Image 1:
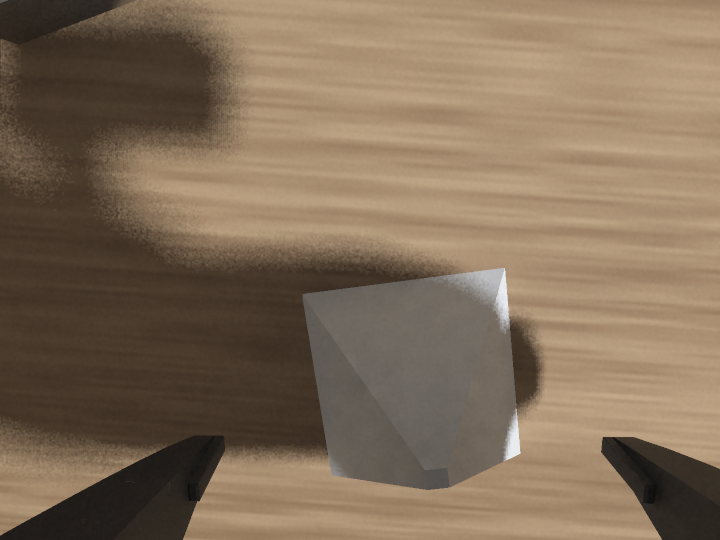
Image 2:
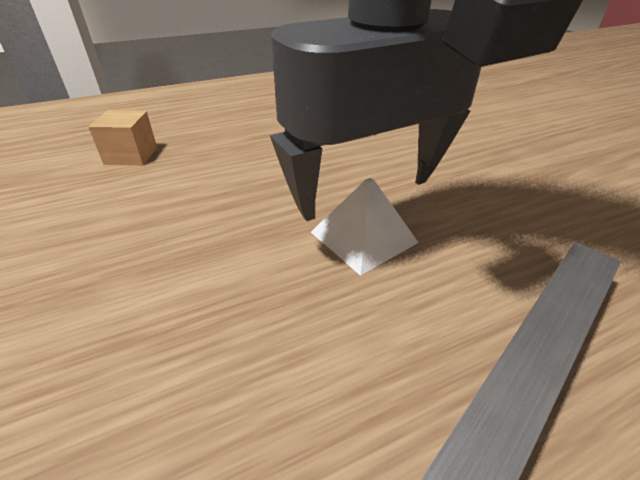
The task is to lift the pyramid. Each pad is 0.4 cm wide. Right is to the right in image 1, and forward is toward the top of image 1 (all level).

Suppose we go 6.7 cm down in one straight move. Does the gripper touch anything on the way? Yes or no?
Yes
